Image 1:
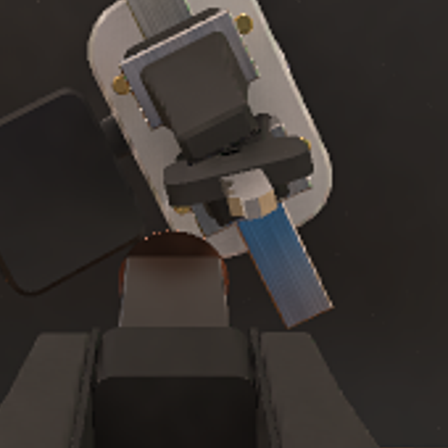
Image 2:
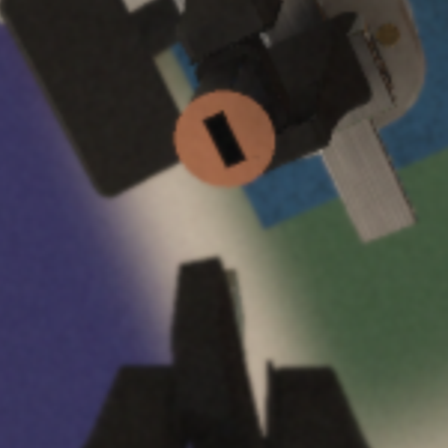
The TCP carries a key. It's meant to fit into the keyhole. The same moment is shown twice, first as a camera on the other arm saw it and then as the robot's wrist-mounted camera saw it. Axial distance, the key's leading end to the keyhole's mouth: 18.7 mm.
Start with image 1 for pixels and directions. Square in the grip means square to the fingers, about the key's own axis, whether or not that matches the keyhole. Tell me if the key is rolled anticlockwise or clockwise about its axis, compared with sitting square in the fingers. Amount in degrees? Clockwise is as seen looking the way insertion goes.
13° anticlockwise
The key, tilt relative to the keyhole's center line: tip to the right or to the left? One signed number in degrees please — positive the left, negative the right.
-1
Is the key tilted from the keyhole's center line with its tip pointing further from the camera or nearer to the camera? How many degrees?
7° nearer
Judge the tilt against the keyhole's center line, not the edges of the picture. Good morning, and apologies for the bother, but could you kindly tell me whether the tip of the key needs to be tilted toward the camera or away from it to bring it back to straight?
Away
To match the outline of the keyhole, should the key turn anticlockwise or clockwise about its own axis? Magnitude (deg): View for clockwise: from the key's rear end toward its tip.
14° anticlockwise
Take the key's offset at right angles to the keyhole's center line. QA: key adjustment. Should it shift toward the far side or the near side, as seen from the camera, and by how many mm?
Far side, 1 mm
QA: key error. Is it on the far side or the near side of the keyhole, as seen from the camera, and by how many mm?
Near side, 1 mm
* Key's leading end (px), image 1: (252, 209)
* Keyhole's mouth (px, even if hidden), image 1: (173, 283)
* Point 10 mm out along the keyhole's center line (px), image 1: (173, 252)
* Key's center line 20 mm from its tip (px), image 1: (241, 182)
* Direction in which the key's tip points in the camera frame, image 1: [-0.01, 0.20, -0.98]
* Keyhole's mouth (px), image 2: (224, 139)
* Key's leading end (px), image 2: (226, 278)
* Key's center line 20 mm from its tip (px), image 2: (226, 353)
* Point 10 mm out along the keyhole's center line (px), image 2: (215, 164)
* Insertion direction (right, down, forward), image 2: [0.12, -0.35, 0.93]
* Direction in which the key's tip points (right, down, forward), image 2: [0.01, -0.30, 0.95]
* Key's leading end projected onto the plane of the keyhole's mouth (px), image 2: (241, 219)
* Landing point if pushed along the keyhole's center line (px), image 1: (266, 260)
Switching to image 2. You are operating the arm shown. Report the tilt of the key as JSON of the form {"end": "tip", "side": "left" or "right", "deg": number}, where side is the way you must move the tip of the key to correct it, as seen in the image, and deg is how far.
{"end": "tip", "side": "right", "deg": 5}
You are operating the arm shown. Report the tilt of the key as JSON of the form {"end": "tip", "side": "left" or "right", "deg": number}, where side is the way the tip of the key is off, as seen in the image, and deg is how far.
{"end": "tip", "side": "left", "deg": 5}
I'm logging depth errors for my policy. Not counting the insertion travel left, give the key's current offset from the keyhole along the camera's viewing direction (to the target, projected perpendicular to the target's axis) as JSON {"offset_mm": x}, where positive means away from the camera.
{"offset_mm": 10}
